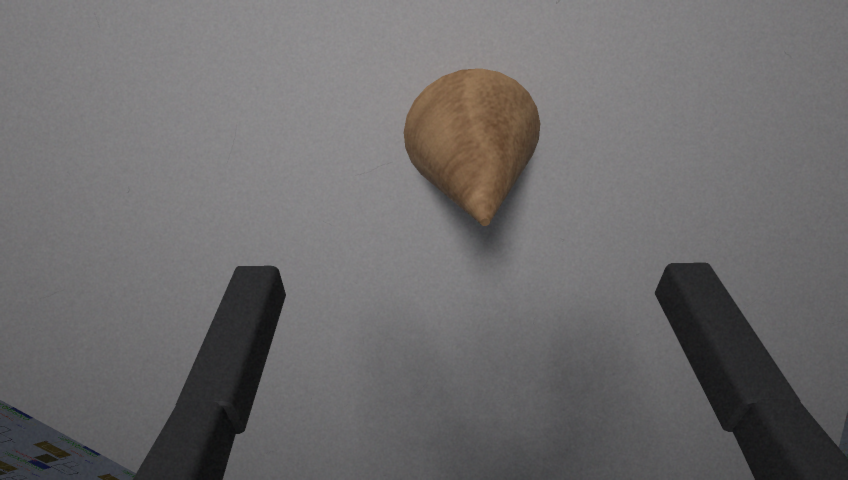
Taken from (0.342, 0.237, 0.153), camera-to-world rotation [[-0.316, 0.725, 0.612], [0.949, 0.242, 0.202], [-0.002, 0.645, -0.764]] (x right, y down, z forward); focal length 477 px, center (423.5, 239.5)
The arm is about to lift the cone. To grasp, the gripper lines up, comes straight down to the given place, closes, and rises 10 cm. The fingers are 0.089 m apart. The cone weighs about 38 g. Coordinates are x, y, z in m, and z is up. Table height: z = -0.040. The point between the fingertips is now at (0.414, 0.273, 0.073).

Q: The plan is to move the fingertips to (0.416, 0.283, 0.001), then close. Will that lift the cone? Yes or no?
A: No

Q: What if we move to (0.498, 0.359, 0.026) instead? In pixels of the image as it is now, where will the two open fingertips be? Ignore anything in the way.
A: (471, 372) and (666, 371)

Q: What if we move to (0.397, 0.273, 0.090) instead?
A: (280, 281) and (755, 278)
